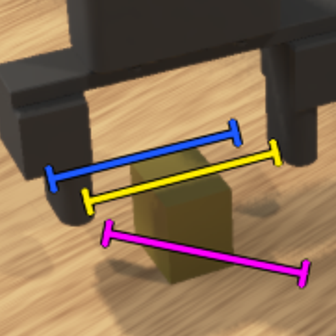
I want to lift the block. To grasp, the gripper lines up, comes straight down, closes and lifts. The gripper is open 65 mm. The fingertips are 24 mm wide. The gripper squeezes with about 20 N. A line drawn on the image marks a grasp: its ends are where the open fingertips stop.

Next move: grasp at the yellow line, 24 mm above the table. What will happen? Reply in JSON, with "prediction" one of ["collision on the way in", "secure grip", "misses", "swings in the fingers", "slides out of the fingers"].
{"prediction": "secure grip"}
